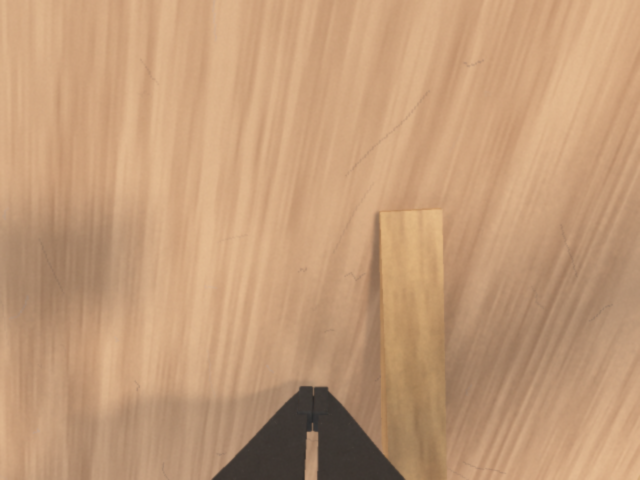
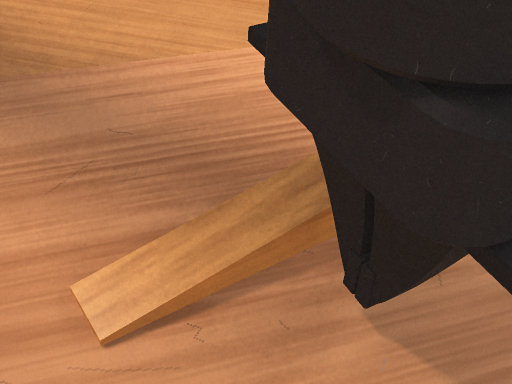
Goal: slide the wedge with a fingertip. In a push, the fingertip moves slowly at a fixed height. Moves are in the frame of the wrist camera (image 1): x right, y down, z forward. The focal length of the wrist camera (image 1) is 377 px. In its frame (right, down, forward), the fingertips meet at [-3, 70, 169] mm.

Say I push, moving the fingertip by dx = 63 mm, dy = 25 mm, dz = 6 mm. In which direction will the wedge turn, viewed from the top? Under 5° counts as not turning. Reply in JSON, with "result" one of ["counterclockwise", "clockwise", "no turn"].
{"result": "counterclockwise"}
